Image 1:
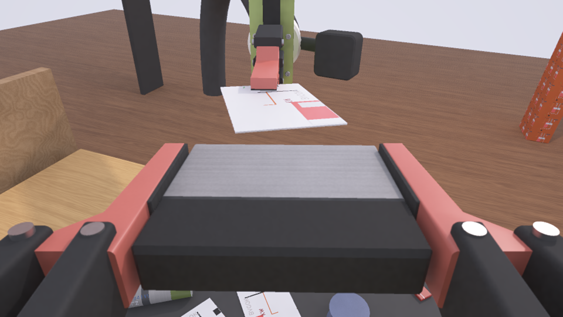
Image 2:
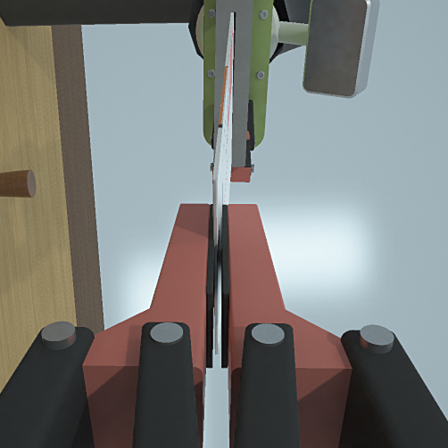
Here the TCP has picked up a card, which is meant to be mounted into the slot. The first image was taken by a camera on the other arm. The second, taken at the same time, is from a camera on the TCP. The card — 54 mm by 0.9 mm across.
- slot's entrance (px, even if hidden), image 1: (284, 161)
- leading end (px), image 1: (293, 128)
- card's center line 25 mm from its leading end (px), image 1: (281, 112)
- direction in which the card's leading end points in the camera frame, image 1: [0.24, 0.43, -0.87]
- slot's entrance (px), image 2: (231, 86)
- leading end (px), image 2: (231, 95)
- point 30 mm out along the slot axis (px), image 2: (230, 103)
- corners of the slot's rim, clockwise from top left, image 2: (232, 15), (235, 15), (231, 150), (228, 150)
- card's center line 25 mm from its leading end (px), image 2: (228, 134)
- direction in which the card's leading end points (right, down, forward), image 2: [0.06, -0.69, 0.72]
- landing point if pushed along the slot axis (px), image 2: (232, 77)
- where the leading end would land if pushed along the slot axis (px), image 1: (294, 161)
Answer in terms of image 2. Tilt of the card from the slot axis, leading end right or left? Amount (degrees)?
1° right
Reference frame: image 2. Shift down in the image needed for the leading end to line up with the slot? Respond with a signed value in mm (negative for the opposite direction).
3.7
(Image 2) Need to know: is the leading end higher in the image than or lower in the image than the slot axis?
higher
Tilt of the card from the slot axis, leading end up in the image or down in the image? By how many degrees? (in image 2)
15° up
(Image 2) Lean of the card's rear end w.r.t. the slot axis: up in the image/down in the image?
down
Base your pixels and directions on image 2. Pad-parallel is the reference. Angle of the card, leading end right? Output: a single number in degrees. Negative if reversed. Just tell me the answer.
3
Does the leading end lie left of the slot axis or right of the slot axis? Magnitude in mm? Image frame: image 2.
0.3 mm right
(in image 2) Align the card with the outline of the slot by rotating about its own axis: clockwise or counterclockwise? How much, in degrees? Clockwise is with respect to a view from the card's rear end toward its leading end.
1° clockwise
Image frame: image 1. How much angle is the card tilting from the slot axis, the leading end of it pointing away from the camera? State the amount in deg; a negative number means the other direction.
-1
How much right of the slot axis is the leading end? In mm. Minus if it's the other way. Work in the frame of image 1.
3.7
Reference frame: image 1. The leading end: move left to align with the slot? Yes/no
yes
